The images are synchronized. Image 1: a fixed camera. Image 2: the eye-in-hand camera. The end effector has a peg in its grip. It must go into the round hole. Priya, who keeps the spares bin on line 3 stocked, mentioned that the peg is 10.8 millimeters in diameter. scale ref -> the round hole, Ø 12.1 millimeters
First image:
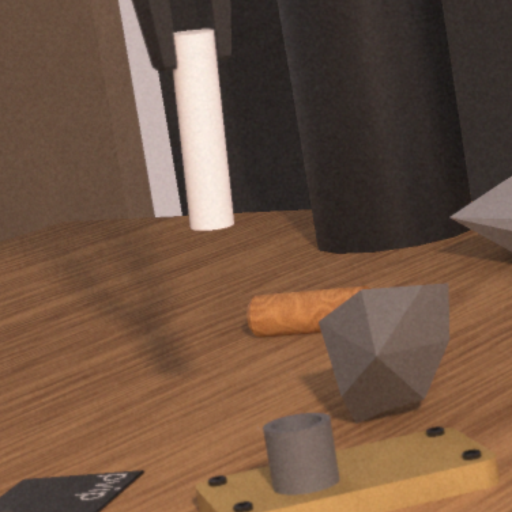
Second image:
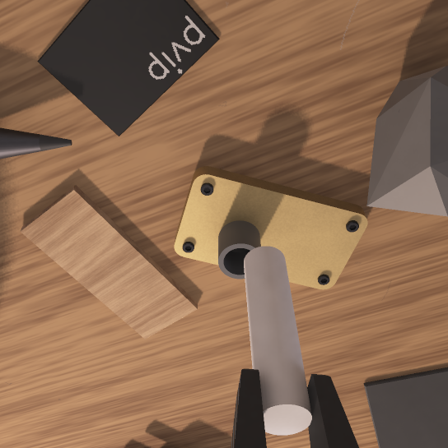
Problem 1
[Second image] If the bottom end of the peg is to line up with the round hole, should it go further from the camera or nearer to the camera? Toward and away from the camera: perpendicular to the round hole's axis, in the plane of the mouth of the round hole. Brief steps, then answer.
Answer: The second image: tip at [264, 262], round hole at [240, 261]
The first image: tip at [212, 225], round hole at [296, 422]
Let g be the gap along the axis, d the offset away from the second image's camera, and s the offset to the right in the second image
s ≈ 7.2 mm
In the second image it looks 0.4 mm out along the axis: 0.6 g + 0.8 d - 0.02 s = 0.4
In the first image it looks 51.1 mm out along the axis: 0.97 g - 0.2 d + 0.14 s = 51.1
Solving: g = 44.8 mm, d = -33.0 mm
Answer: further
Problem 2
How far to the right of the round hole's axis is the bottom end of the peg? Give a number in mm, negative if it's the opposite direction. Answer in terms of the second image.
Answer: 7.2
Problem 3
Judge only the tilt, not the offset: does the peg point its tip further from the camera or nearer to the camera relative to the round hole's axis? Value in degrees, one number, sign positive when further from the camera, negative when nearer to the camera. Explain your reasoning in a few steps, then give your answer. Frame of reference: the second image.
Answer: If it were straight, the peg would be seen about 37° from end-on
It's seen about 41° from end-on
Its tail end leans 41 - 37 = 4° further from the camera, so its tip points nearer to the camera
Answer: -4
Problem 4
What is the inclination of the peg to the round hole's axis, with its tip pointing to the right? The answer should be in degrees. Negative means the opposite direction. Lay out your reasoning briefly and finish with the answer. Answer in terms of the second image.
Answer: Tip at [264, 262]
30 mm back along its center line: [275, 350]
If it were straight, that would be at [272, 344]
The difference has a component of 2.4 px to the right
At about 4.6 px/mm, that's 2.4 / 4.6 = 0.5 mm
Its tail end leans asin(0.5 / 30) = 1° that way, so its tip points to the left
Answer: -1
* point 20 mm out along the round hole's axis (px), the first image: [283, 340]
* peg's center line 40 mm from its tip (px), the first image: [194, 64]
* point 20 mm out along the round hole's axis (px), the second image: [242, 297]
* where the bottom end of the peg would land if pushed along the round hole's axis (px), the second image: [255, 179]
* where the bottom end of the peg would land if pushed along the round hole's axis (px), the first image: [241, 400]
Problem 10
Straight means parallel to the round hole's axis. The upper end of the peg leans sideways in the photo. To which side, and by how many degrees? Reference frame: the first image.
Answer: Right, 3°
